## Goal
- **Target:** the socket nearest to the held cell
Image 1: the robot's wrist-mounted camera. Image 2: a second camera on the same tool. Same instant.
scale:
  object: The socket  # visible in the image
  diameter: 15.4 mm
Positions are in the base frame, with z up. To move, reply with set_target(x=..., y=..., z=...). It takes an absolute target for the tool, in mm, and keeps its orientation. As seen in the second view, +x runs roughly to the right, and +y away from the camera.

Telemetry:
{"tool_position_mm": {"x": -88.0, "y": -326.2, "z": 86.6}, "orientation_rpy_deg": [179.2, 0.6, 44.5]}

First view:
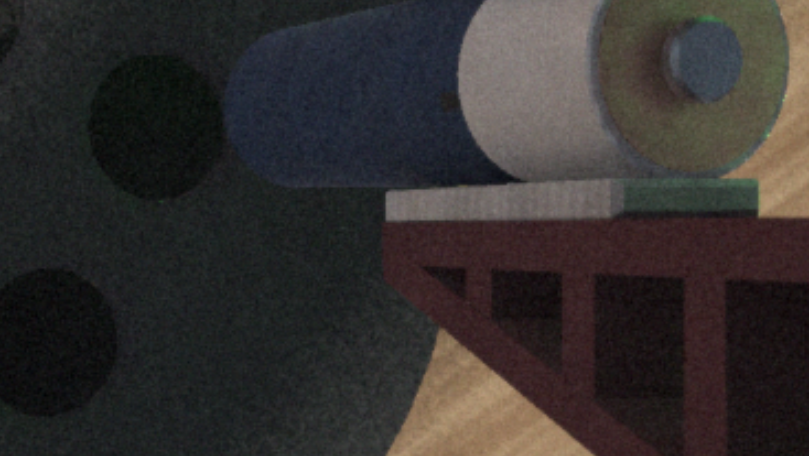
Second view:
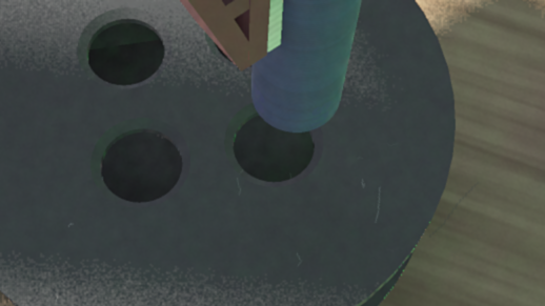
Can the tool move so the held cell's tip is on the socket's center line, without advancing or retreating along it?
set_target(x=-91.2, y=-323.5, z=86.6)

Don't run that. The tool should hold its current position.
set_target(x=-88.0, y=-326.2, z=86.6)
